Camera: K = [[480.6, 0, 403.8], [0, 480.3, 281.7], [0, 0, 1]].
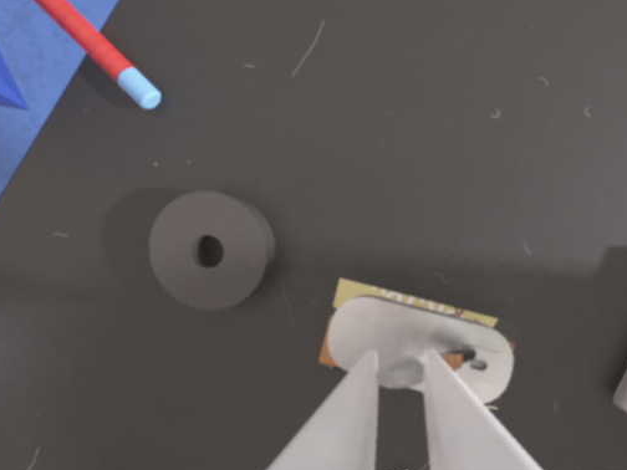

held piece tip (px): (468, 353)
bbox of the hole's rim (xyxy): [469, 358, 487, 371]
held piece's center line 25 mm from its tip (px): (442, 361)
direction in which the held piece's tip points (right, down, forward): [0.42, 0.05, 0.91]
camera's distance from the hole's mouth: 16.7 cm
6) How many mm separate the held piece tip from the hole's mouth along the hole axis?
Unclear when looking along the axis: about 0 to 11 mm. A look from the side would settle it.
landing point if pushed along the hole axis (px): (467, 352)
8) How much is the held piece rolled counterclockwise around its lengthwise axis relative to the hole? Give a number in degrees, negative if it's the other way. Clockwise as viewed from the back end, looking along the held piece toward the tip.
15
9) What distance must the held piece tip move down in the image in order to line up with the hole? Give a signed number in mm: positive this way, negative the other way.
4.1
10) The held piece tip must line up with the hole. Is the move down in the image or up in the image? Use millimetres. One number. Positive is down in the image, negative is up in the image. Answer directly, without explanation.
4.1
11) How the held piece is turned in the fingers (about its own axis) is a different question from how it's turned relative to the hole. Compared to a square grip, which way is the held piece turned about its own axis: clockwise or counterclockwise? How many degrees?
1° clockwise
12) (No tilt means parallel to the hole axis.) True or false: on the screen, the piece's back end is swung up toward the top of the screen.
True
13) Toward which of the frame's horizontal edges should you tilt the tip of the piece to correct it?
Toward the top edge
